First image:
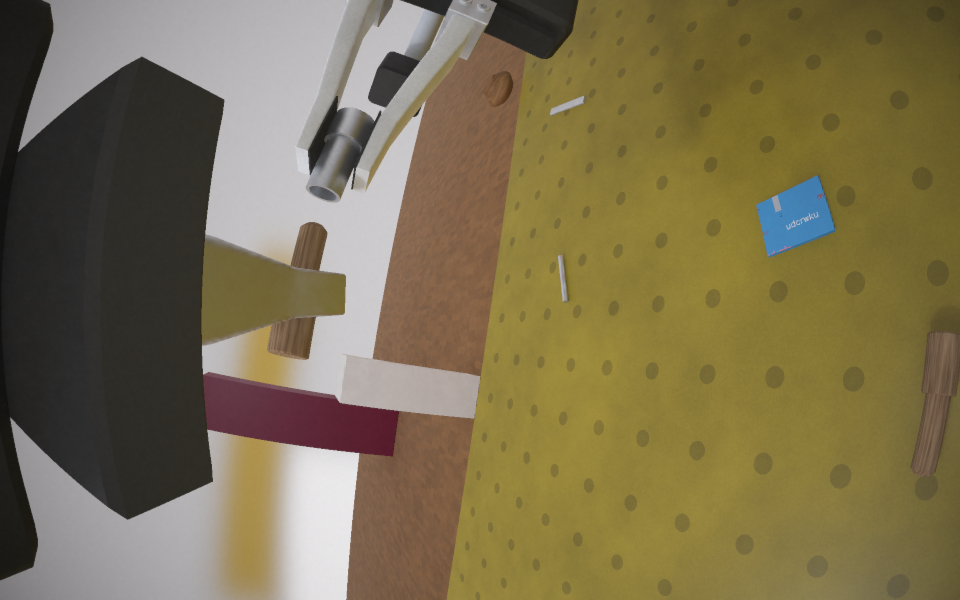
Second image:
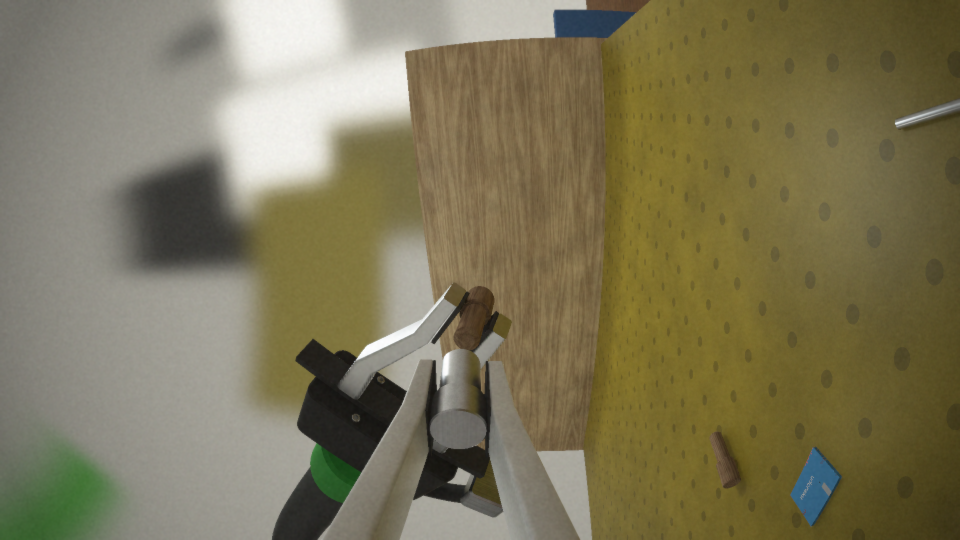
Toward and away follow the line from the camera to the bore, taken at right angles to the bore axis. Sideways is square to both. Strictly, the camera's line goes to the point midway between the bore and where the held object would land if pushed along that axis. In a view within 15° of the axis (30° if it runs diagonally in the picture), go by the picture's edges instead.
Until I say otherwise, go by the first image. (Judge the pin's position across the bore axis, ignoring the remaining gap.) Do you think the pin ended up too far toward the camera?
No
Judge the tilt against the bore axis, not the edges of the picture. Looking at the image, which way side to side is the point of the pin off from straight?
Left
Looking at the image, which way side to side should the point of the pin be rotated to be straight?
Right
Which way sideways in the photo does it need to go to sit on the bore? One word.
left
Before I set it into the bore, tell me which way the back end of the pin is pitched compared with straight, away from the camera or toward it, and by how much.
Toward the camera by 6°
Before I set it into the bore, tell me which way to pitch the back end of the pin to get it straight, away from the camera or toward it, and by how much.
Away from the camera by 6°
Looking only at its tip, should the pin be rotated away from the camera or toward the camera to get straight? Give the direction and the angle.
Toward the camera, 6°
